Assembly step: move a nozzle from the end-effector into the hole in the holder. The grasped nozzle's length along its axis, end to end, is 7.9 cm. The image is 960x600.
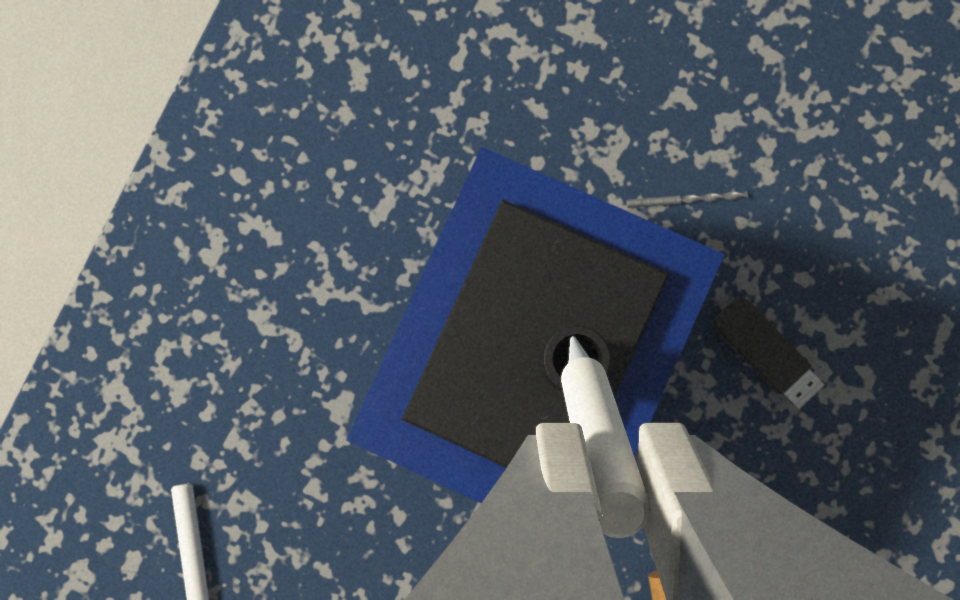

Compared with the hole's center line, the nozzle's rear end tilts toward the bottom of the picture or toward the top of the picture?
Down

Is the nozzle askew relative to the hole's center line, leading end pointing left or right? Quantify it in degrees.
Left, 2 degrees

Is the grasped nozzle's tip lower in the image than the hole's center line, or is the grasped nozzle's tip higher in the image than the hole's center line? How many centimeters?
Higher, 0.35 cm

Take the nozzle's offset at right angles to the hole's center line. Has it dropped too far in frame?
No

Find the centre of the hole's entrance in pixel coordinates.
[577, 359]

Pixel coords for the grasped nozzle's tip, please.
[573, 339]

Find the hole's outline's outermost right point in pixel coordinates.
[602, 358]

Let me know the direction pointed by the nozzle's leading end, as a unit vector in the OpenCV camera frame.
[0.00, -0.26, 0.97]

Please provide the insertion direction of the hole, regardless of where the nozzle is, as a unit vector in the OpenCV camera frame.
[0.03, 0.07, 1.00]

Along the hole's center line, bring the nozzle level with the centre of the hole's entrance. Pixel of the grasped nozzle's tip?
[566, 343]

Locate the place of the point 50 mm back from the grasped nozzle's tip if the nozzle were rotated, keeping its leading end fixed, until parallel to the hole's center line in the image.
[589, 327]
